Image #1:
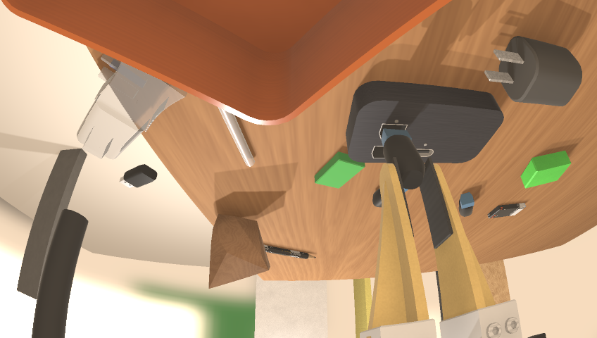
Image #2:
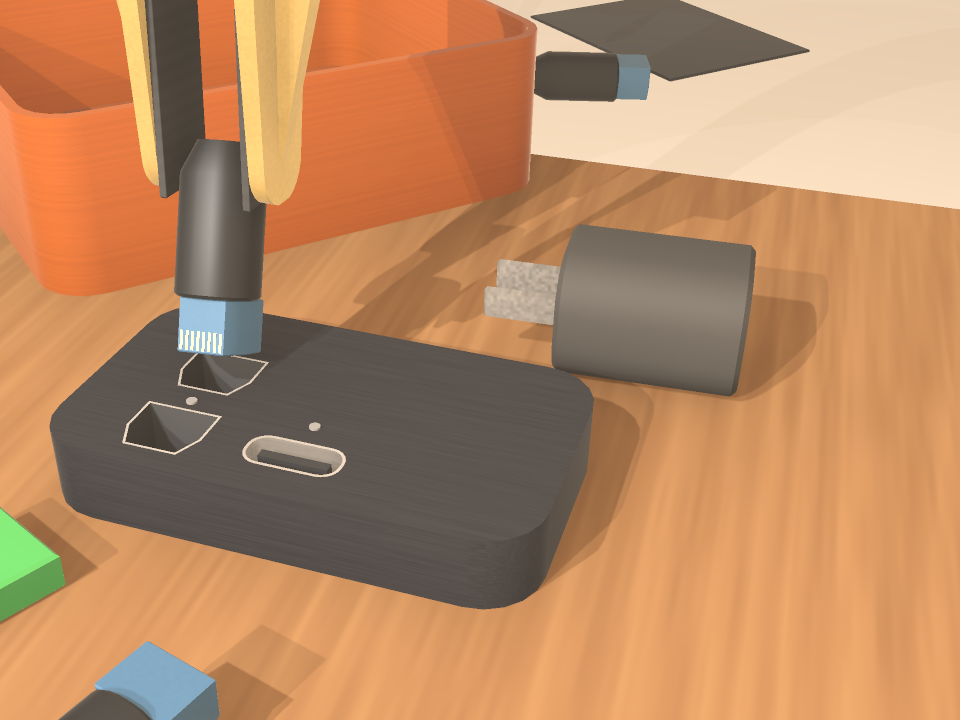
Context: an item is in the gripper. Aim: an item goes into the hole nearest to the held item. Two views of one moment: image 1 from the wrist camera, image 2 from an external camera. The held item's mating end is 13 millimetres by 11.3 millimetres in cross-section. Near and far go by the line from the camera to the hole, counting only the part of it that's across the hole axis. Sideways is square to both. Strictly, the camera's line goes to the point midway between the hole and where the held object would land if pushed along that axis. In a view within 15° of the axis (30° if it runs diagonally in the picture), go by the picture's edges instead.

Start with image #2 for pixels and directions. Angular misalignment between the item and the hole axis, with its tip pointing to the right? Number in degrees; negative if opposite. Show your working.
Tip at (215, 351)
30 mm back along its center line: (223, 188)
If it were straight, that would be at (199, 202)
The difference has a component of 26.0 px to the right
At about 5.78 px/mm, that's 26.0 / 5.78 = 4.5 mm
Its tail end leans asin(4.5 / 30) = 9° that way, so its tip points to the left
So: -9

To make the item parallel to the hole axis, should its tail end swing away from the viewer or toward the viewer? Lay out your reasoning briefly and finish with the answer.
If it were straight, the item would be seen about 59° from end-on
It's seen about 84° from end-on
Its tail end leans 84 - 59 = 25° away from the viewer, so its tip points toward the viewer
So: toward

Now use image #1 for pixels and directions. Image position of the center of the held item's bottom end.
(393, 138)

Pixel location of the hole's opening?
(392, 131)

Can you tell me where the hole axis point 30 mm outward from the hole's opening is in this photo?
(403, 180)

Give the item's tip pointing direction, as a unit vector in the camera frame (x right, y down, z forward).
[0.08, -0.53, 0.84]

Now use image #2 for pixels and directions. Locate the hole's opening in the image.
(218, 372)

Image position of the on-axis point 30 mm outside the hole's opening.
(203, 227)

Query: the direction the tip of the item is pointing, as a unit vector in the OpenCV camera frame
[-0.08, 0.99, 0.11]

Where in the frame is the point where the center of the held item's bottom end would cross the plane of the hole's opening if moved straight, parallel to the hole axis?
(217, 372)

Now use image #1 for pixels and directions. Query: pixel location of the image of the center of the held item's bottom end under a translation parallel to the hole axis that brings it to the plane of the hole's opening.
(391, 132)
